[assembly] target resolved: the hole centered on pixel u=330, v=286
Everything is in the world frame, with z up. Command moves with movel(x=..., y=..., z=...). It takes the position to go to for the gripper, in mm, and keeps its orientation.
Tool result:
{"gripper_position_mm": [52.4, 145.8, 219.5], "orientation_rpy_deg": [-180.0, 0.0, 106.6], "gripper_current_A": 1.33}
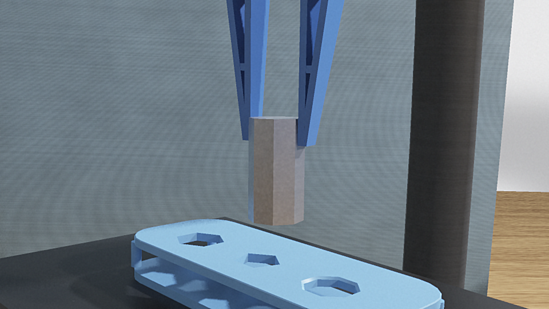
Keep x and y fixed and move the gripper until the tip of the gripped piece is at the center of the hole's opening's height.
movel(x=52.4, y=145.8, z=194.3)
